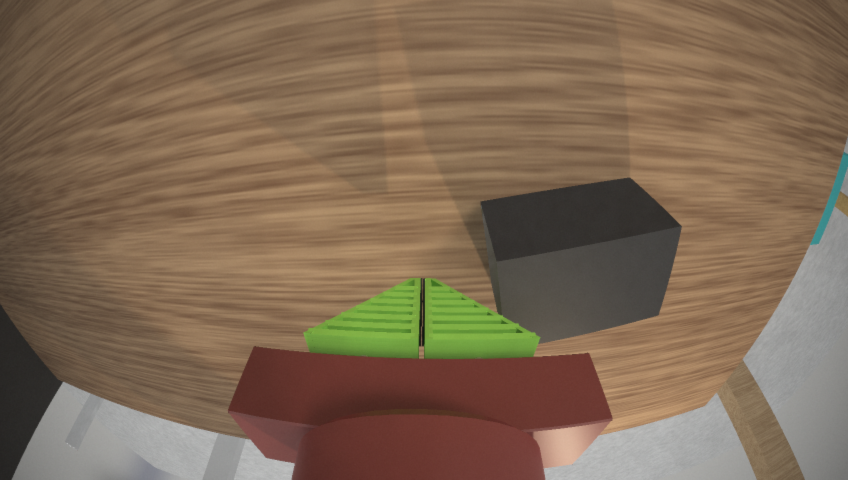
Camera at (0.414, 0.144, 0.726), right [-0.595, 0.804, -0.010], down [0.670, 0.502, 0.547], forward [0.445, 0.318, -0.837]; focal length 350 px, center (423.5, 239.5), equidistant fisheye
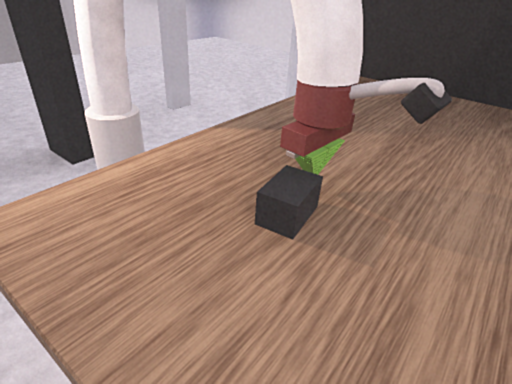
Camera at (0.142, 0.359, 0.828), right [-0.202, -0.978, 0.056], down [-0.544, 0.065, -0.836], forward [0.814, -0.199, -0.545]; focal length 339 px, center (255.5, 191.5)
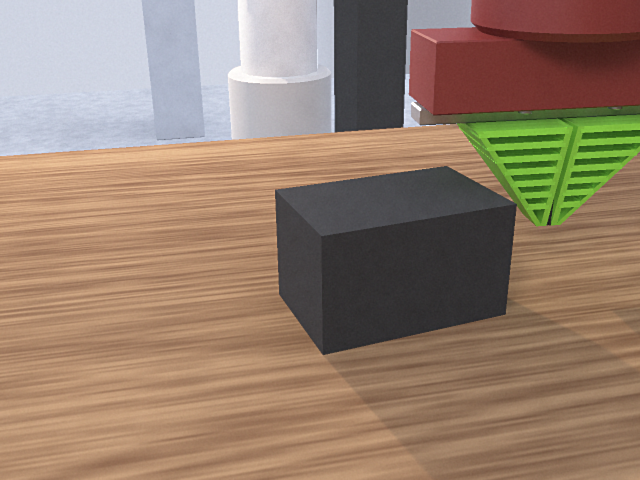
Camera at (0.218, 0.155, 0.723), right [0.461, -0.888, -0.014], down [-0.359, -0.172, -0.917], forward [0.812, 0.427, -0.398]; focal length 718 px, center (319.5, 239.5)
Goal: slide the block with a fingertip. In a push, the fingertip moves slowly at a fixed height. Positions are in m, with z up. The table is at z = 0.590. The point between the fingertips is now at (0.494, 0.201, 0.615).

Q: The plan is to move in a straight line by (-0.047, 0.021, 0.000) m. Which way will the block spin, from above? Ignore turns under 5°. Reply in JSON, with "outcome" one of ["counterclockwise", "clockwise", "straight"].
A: {"outcome": "clockwise"}

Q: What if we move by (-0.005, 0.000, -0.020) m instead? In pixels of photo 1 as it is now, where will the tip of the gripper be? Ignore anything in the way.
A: (429, 255)
